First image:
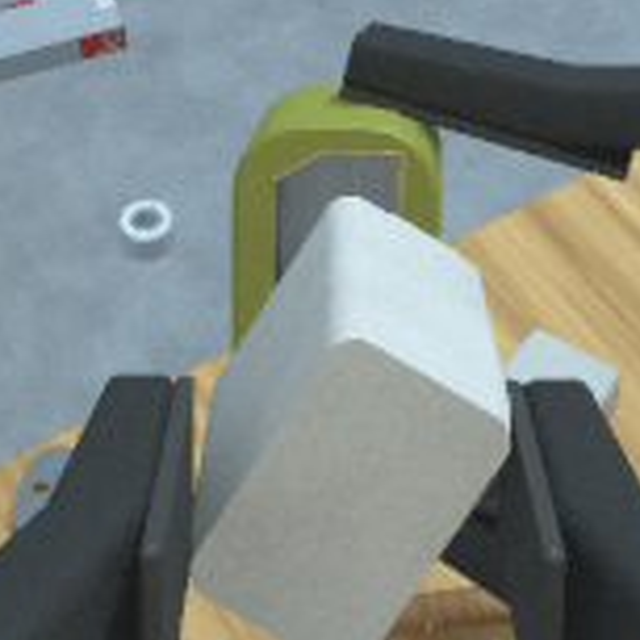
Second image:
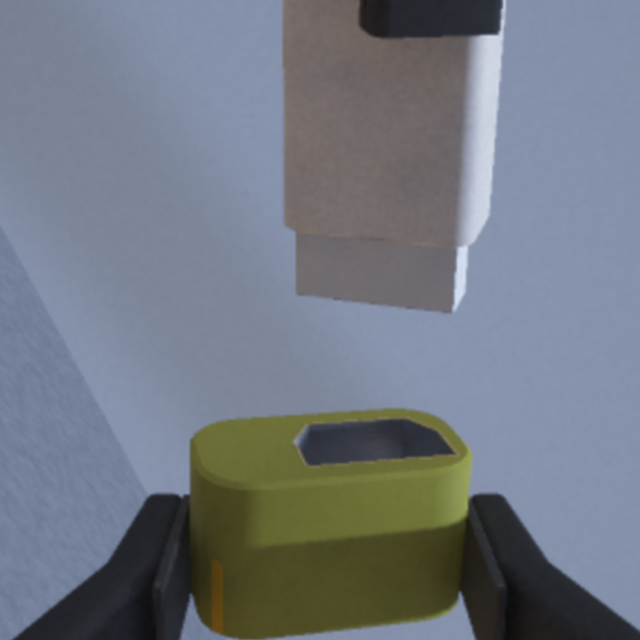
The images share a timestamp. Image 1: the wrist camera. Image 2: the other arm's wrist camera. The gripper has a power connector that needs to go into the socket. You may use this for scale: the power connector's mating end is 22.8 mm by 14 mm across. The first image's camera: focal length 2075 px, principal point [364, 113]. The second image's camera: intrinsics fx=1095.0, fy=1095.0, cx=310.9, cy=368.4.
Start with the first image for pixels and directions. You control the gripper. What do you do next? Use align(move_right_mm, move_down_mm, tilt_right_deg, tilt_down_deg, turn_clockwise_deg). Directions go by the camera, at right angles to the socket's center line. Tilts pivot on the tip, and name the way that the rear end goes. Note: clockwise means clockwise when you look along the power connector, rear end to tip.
align(-2.4, 0.2, -3, -2, -31)
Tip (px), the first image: [345, 308]
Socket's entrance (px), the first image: [336, 250]
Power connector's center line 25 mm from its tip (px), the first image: [346, 391]
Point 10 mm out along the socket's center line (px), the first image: [331, 272]
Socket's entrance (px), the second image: [369, 440]
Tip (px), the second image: [385, 288]
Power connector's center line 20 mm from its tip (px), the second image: [390, 152]
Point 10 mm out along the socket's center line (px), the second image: [373, 380]
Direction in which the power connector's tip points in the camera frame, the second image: [-0.01, 0.91, 0.42]
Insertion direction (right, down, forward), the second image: [-0.03, 0.93, 0.36]
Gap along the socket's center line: 25 mm
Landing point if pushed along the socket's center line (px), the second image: [375, 446]
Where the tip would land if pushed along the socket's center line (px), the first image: [356, 248]
